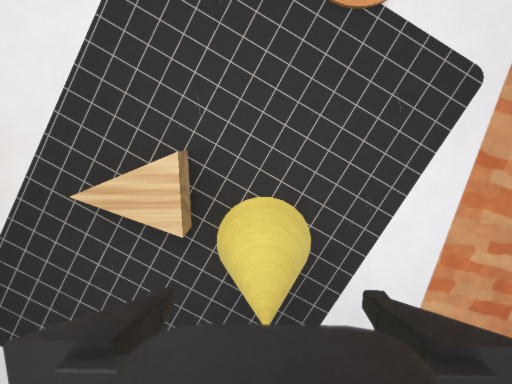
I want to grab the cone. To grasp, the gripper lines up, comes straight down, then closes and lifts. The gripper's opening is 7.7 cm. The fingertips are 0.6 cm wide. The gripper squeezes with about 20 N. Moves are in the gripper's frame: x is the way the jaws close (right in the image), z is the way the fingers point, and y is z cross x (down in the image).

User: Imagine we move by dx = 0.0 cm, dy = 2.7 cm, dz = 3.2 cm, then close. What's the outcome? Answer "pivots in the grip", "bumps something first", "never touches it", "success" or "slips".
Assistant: success
